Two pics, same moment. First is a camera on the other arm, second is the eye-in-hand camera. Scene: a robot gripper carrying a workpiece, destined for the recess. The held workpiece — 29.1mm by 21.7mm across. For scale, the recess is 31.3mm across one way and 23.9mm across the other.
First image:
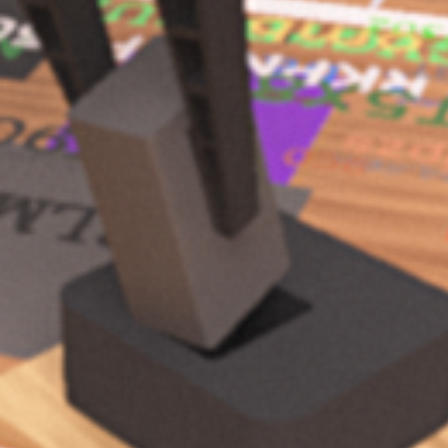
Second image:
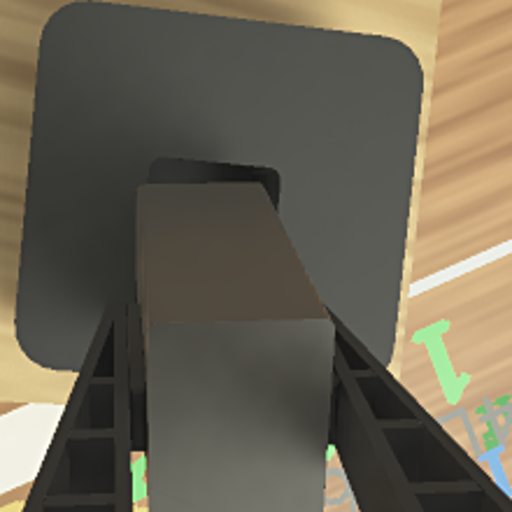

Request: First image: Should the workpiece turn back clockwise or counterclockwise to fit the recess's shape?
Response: clockwise
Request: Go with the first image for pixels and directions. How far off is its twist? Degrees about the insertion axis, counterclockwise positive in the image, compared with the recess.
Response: +7.3
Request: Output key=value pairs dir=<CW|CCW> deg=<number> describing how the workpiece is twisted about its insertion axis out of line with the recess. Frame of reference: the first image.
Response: dir=CCW deg=7.3
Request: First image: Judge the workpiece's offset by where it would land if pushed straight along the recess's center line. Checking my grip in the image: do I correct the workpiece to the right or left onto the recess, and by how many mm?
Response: Right, 3.1 mm
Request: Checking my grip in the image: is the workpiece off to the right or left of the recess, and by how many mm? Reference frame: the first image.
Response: Left, 3.1 mm
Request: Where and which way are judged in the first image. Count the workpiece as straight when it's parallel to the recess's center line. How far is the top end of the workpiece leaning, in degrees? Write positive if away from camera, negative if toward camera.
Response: -8.9°
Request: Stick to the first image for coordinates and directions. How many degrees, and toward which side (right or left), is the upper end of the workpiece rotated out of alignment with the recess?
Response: 13.1° to the left
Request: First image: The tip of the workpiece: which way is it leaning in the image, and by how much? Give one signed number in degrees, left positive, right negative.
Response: -13.1°
